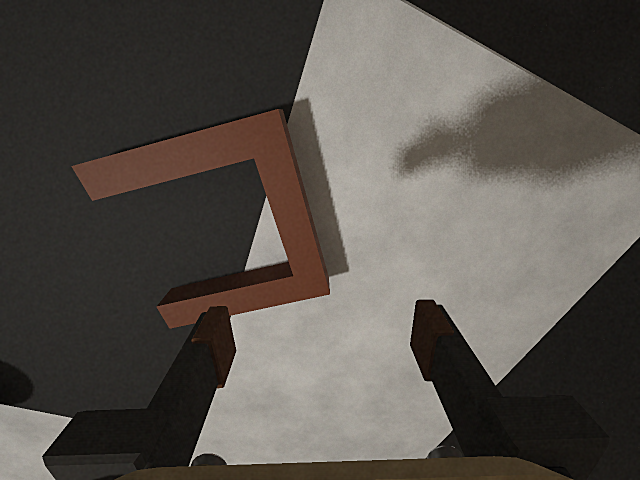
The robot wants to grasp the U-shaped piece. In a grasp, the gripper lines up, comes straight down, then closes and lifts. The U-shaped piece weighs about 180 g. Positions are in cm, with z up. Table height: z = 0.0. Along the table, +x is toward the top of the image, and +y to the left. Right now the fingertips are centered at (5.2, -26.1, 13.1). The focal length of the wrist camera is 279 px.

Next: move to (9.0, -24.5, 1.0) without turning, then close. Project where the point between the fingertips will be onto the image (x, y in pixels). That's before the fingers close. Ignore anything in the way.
(294, 157)

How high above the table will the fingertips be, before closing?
1.0 cm

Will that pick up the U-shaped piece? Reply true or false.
false
